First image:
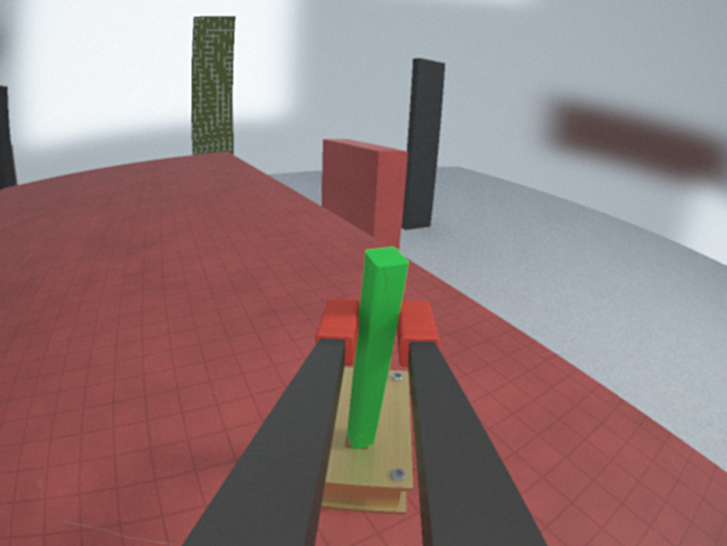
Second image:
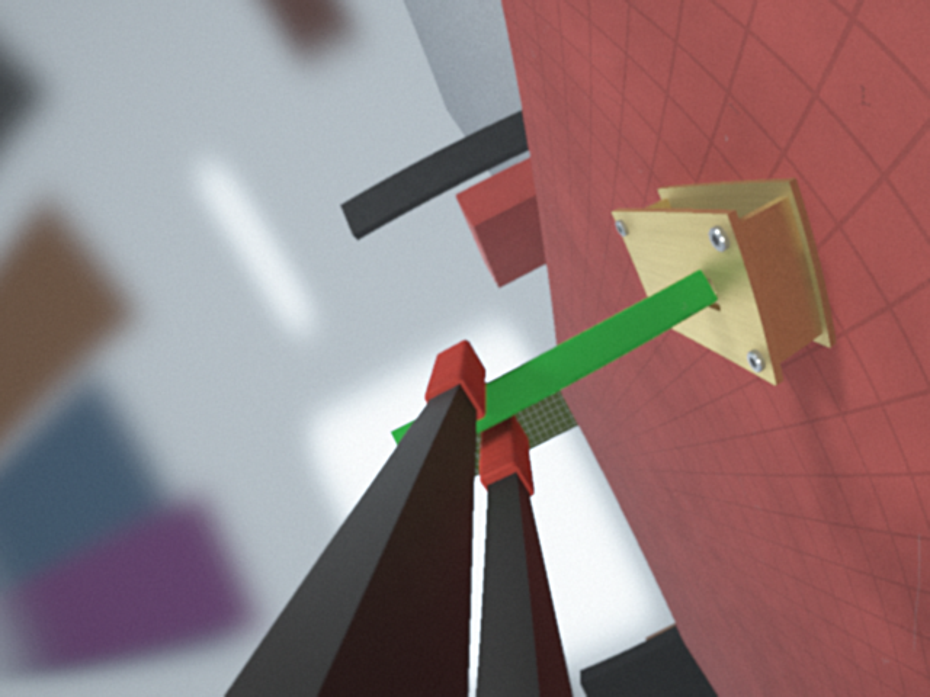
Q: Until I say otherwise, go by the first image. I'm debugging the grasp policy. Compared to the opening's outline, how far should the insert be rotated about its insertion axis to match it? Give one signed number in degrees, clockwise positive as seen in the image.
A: 26°

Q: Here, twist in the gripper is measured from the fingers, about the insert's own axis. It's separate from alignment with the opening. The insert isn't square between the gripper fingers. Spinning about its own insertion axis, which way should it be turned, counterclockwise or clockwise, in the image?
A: clockwise

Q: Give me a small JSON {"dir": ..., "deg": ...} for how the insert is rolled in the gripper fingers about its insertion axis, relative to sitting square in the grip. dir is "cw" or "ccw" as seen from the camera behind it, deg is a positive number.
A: {"dir": "ccw", "deg": 25}

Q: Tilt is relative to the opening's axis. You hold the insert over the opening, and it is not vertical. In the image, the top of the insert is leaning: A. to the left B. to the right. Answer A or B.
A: B

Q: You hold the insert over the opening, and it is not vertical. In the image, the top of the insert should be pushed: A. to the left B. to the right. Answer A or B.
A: A

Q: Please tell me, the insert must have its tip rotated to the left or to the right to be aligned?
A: To the right.

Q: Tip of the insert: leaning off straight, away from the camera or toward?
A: Away

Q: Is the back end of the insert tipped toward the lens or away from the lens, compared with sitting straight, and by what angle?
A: Toward the lens, 7°

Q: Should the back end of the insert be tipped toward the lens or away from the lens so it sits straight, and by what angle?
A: Away from the lens, 7°

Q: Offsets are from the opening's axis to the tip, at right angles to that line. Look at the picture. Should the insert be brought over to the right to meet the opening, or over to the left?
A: left
